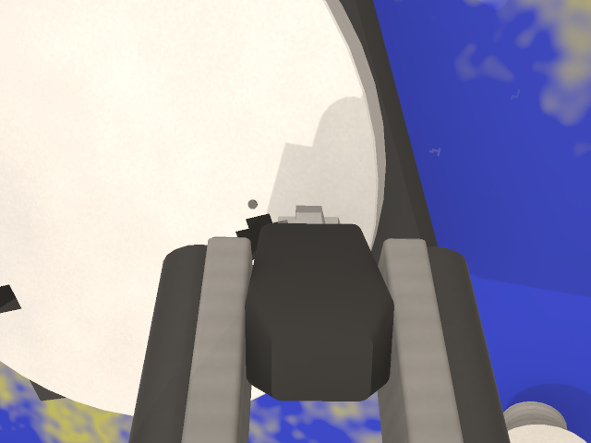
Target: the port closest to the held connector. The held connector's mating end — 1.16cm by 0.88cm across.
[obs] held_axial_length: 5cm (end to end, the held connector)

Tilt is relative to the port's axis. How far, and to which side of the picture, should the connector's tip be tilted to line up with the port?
15° to the right

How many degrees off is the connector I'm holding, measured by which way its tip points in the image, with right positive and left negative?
-15°

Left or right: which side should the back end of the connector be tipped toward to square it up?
Left

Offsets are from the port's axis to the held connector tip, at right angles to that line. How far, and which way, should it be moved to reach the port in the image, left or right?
10.7 mm left

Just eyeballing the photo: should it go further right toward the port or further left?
It should go further left.

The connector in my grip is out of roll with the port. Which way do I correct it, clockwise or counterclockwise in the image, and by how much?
Counterclockwise, by 18°.

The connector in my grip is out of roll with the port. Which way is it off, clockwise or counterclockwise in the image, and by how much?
Clockwise, by 18°.

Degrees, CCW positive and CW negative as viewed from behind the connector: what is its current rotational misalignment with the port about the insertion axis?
-18°

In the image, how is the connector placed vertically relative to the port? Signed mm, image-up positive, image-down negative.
+5.5 mm

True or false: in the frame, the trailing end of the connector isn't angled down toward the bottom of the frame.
True

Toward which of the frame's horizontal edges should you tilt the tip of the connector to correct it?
Toward the top edge

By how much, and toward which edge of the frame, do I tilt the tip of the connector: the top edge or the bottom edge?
6° toward the top edge
